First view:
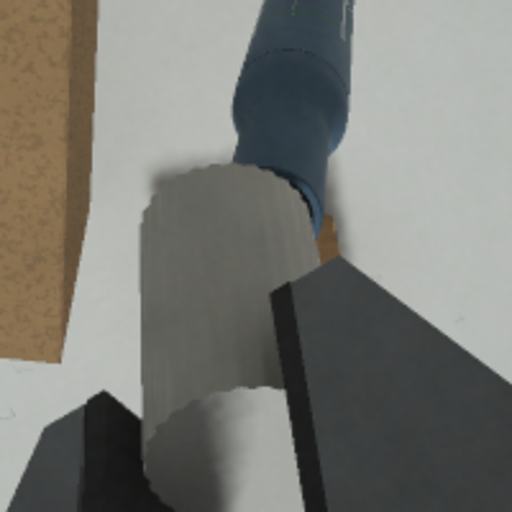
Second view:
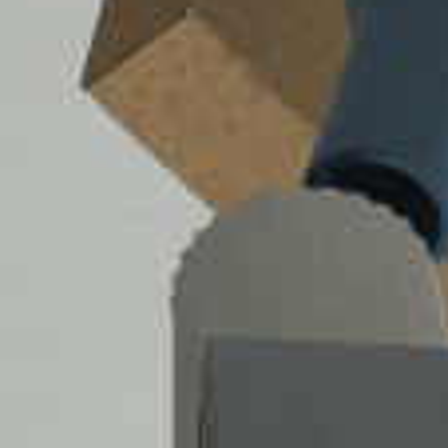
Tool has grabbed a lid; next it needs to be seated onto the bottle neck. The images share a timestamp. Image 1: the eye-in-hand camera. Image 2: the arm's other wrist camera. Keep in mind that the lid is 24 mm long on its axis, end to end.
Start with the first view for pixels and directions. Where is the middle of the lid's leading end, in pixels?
[224, 229]
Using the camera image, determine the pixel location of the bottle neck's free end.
[271, 214]
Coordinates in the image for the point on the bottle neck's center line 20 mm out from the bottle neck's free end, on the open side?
[248, 337]
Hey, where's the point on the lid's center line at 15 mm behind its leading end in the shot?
[240, 359]
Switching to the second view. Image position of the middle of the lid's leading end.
[303, 291]
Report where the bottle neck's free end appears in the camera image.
[376, 215]
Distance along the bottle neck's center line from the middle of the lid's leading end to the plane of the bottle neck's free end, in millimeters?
5.6 mm
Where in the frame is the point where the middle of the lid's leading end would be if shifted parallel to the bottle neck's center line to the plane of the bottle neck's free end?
[323, 231]
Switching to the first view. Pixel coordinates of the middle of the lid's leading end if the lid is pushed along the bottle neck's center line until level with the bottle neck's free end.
[232, 201]
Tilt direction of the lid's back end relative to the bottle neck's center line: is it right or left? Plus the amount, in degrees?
15° right
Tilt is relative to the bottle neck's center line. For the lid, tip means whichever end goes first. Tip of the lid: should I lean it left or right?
Right.
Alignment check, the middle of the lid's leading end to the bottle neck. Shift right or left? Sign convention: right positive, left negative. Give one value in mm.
+4.1
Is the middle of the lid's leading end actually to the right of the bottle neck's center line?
No
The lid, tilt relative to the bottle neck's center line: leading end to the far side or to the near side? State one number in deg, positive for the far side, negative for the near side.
-11
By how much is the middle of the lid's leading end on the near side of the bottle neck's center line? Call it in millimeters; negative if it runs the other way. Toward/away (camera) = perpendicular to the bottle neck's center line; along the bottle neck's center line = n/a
+0.3
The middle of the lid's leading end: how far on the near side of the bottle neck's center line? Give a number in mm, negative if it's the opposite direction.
+0.3
